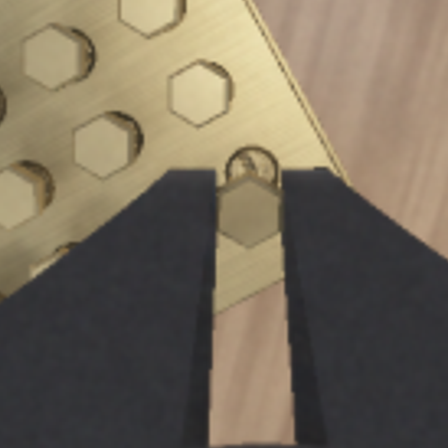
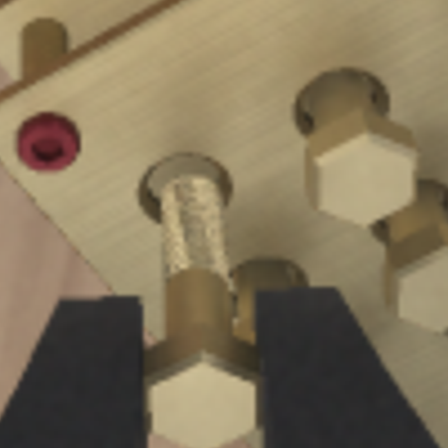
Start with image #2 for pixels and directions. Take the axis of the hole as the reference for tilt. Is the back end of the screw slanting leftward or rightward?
It slants leftward.
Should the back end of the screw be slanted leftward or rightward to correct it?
It should be slanted rightward.
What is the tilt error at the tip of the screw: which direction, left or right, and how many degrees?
Right, 4°
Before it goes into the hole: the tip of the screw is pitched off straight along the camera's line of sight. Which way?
Away from the lens
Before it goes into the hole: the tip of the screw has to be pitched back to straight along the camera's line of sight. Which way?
Toward the lens
